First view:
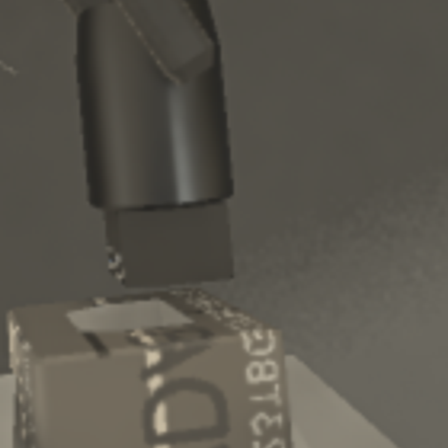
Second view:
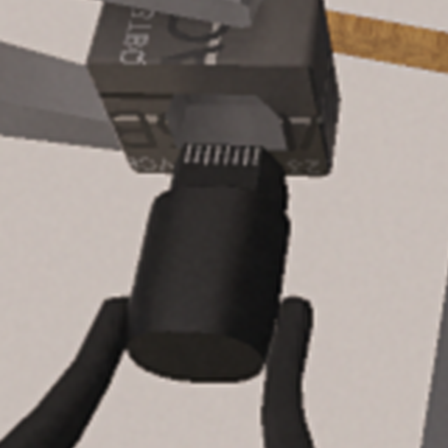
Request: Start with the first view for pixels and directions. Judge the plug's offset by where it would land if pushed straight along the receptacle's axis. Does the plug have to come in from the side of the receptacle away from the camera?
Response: Yes

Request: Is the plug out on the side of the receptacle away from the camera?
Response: Yes

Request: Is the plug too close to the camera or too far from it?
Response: Too far

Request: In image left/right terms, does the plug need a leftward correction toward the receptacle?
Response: Yes

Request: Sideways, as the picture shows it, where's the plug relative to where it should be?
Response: Too far right
